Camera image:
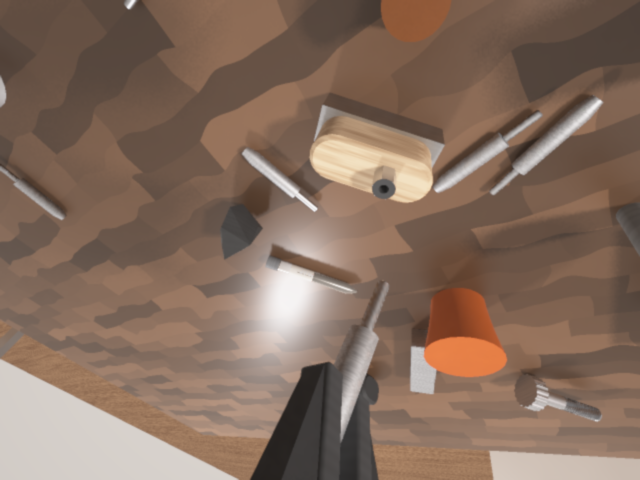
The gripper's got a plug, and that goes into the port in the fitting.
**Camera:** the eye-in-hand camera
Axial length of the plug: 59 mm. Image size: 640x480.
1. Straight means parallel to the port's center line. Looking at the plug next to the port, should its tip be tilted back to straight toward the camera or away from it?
Its tip should be tilted back away from the camera.
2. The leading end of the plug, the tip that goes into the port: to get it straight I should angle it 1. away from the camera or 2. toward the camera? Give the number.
1
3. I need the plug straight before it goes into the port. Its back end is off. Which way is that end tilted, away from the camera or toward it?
Away from the camera.
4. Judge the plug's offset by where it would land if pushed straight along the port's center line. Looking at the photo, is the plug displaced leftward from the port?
No
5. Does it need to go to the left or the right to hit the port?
left
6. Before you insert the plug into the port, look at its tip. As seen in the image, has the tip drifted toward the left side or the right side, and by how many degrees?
The right side, 13.3 degrees
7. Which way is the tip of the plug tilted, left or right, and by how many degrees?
Right, 13.3 degrees
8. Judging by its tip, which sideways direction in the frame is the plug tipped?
Right
